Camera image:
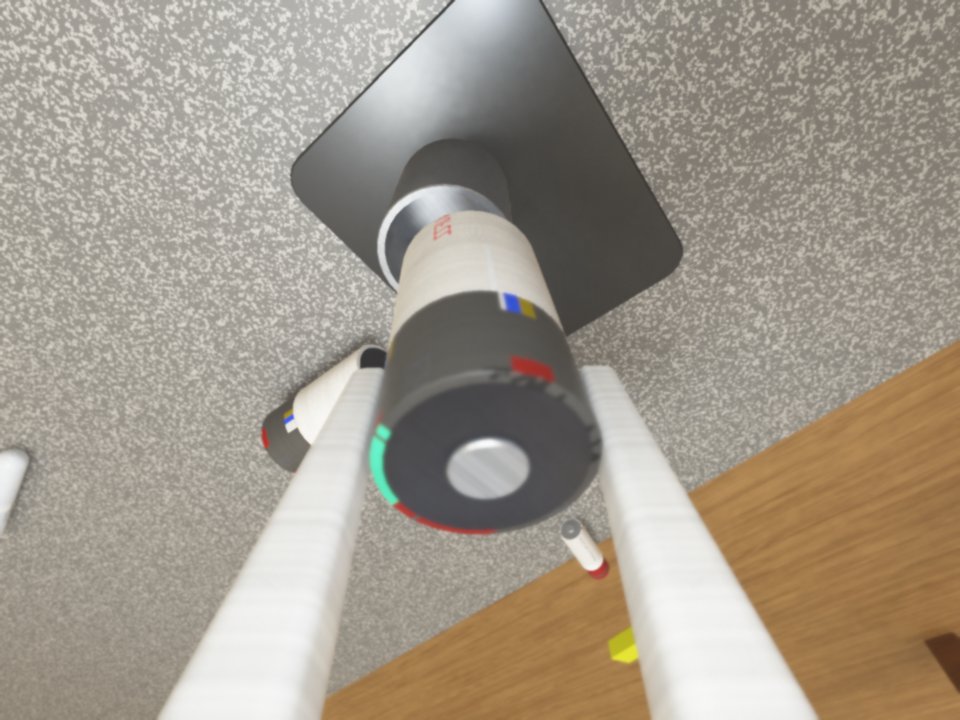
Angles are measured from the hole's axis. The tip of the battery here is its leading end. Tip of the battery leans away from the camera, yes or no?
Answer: Yes

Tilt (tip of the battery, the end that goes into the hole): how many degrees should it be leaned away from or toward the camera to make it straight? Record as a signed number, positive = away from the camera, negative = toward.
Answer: -3.0°

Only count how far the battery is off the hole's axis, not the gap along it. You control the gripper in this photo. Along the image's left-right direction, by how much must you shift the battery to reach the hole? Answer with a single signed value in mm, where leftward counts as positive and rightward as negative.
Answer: +6.5 mm

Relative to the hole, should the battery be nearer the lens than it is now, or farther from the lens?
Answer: Farther

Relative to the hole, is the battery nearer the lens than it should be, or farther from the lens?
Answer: Nearer

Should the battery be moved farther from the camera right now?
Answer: Yes

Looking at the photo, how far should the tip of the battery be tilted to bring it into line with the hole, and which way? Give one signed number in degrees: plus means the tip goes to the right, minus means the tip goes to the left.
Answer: 3.2°

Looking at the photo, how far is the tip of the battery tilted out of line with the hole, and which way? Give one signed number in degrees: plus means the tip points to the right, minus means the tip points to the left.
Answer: -3.2°
